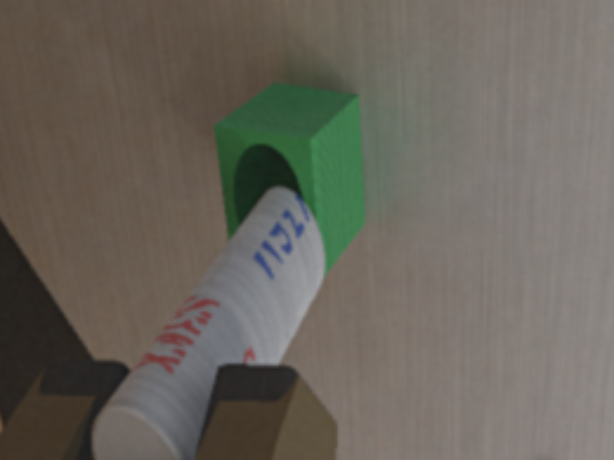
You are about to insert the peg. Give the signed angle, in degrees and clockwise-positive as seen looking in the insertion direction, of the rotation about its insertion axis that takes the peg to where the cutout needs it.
+7°
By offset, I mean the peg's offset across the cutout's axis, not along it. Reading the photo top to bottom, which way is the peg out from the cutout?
Toward the bottom
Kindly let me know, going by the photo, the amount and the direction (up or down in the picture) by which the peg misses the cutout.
Down, 5 mm
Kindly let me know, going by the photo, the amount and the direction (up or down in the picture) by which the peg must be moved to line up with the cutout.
Up, 5 mm
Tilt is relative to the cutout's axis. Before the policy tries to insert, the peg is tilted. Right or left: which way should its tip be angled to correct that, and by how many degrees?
Right, 4 degrees
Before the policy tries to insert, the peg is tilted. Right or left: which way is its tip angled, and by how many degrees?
Left, 4 degrees
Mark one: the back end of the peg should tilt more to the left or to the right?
left
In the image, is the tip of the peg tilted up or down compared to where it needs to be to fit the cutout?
up
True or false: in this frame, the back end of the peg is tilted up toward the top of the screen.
False
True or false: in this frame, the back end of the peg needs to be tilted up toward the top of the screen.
True
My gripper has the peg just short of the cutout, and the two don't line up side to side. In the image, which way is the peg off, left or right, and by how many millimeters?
Right, 2 mm
